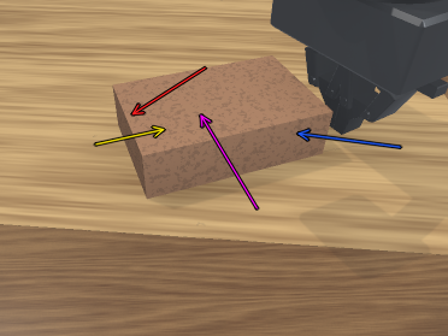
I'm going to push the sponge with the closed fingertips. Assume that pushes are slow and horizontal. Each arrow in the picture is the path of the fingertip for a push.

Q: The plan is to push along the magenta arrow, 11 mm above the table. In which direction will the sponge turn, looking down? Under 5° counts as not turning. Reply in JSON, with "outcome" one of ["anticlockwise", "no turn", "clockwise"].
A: {"outcome": "clockwise"}

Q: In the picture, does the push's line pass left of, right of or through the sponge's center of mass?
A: Left of it

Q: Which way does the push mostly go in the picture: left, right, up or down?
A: up
